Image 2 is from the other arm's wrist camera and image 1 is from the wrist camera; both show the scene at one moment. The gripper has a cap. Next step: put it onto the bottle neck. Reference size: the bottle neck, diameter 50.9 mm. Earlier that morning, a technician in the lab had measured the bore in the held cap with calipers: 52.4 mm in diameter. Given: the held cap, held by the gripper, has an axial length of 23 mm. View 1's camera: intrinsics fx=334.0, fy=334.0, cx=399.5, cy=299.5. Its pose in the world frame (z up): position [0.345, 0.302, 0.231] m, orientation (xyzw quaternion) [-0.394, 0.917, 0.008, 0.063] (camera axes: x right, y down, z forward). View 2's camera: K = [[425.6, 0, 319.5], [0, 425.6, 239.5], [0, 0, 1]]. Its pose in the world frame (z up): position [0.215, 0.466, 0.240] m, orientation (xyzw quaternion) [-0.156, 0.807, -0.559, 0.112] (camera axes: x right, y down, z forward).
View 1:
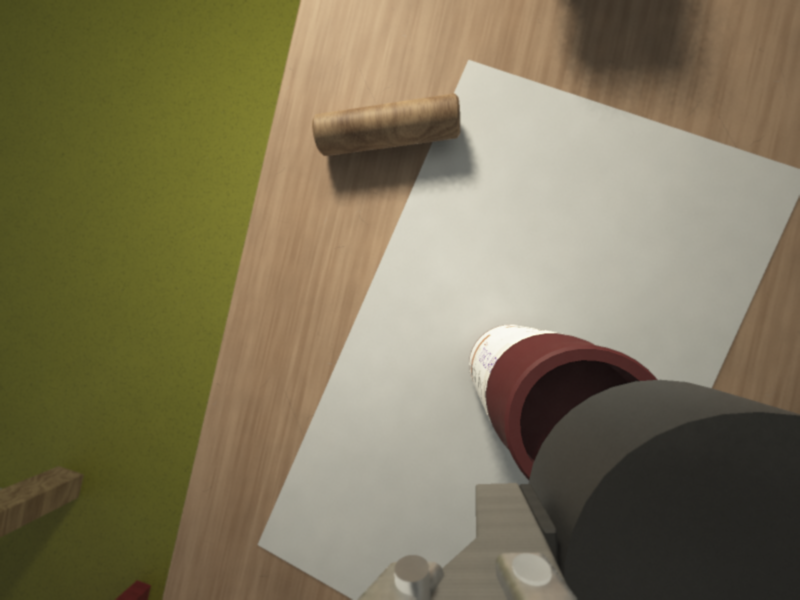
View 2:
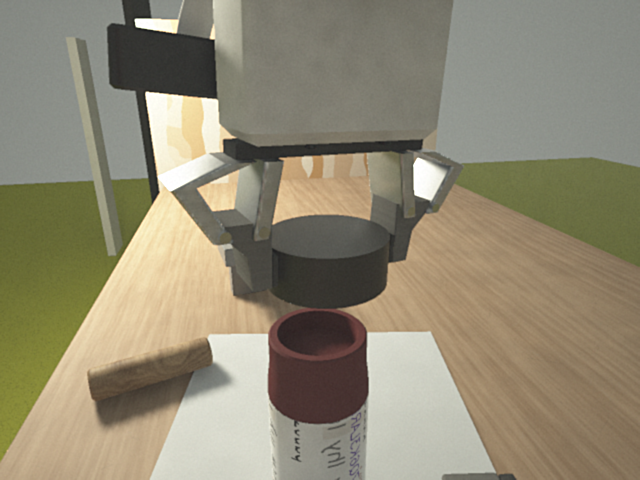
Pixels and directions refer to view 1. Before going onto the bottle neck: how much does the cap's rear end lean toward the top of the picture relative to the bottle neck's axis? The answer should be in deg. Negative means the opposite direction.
-1
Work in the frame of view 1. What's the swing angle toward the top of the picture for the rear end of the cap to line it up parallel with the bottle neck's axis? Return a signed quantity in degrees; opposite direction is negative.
1
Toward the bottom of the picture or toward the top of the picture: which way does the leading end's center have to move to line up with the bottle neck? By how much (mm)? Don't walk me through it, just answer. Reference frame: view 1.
up, 7.1 mm
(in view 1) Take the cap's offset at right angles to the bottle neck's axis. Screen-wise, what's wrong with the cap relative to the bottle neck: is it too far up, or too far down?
It's too far down on the screen.
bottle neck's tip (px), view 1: (589, 427)
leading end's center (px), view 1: (665, 514)
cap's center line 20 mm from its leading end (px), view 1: (752, 594)
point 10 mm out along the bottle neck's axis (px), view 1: (605, 439)
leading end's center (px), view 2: (326, 278)
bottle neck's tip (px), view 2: (317, 331)
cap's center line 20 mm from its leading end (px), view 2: (326, 239)
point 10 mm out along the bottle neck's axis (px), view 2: (317, 314)
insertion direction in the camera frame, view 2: [0.01, 0.94, 0.35]
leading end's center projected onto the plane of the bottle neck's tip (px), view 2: (326, 337)
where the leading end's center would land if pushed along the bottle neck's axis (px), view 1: (595, 451)
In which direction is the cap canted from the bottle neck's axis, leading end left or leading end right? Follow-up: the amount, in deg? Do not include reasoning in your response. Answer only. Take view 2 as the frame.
0°
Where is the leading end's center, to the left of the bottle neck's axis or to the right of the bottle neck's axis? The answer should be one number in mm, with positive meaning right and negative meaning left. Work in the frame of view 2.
4.3
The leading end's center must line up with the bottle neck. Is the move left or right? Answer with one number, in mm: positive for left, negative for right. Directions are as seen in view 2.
4.3
